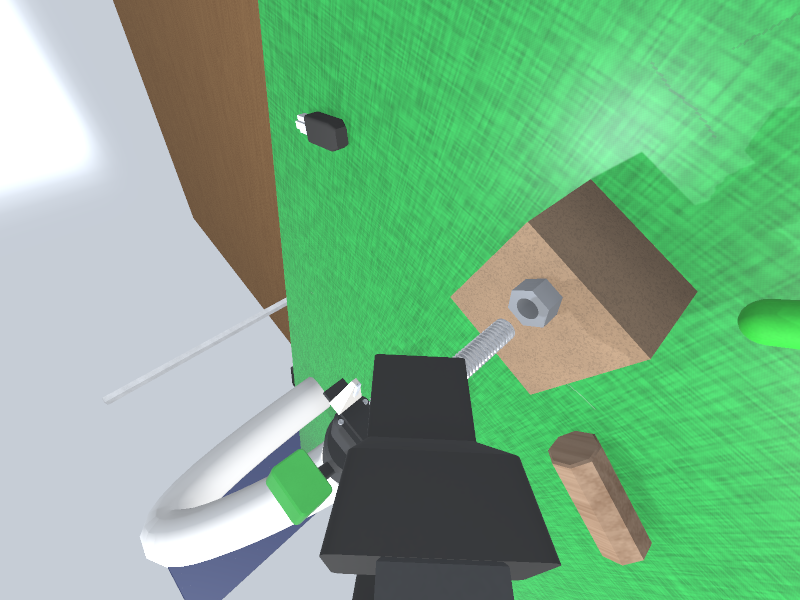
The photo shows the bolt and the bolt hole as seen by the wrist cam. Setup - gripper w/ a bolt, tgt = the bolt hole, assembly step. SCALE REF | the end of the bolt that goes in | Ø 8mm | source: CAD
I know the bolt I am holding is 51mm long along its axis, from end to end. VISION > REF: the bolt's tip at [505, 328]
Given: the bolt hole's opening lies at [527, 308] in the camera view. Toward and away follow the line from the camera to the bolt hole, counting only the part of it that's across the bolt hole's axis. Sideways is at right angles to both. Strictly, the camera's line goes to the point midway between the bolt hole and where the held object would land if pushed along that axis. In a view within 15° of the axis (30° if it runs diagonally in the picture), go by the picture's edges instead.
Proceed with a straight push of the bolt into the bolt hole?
Yes. It's lined up and straight, so slide it straight in.
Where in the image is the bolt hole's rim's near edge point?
[533, 303]
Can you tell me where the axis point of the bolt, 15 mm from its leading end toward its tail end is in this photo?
[476, 353]
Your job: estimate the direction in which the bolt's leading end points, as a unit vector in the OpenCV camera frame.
[0.73, -0.48, 0.48]
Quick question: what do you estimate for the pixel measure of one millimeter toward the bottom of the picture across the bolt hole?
3.0
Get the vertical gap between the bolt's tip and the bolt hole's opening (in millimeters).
12.9 mm
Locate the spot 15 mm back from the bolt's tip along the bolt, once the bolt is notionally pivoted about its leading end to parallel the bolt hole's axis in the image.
[477, 353]
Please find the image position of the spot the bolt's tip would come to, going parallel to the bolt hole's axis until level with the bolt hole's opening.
[527, 308]
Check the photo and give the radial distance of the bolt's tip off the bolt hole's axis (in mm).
0.1 mm
